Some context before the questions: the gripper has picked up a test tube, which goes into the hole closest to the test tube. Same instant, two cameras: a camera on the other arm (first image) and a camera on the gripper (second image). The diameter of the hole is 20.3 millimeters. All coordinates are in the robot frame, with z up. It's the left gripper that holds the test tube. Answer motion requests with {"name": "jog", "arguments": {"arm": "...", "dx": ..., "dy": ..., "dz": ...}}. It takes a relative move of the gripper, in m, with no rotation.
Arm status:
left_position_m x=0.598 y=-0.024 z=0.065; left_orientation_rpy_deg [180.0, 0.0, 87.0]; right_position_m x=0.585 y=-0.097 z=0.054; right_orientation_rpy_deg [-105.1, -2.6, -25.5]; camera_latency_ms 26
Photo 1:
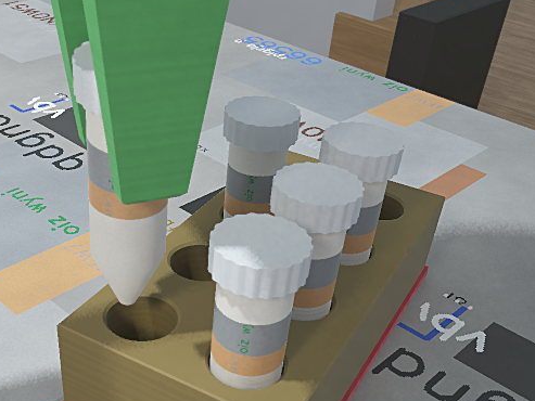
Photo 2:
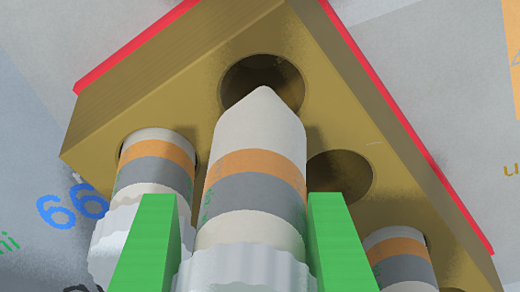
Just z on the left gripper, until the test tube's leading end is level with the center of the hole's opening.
{"name": "jog", "arguments": {"arm": "left", "dx": 0.000, "dy": 0.000, "dz": -0.007}}

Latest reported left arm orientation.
[180.0, 0.0, 87.0]
